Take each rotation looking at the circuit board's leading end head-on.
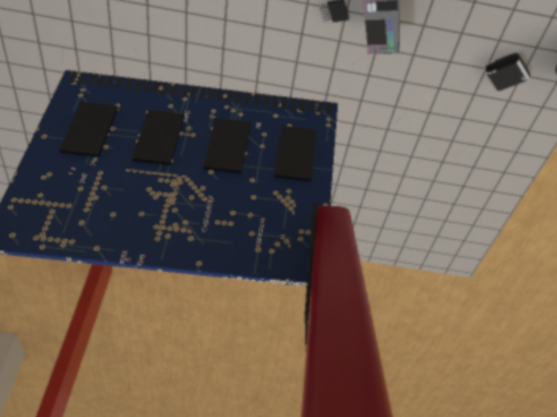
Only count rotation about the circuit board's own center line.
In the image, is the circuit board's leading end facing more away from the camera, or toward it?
away
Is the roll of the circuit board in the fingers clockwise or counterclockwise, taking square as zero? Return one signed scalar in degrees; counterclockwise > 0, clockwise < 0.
7
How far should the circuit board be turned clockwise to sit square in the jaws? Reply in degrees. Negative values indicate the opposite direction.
7
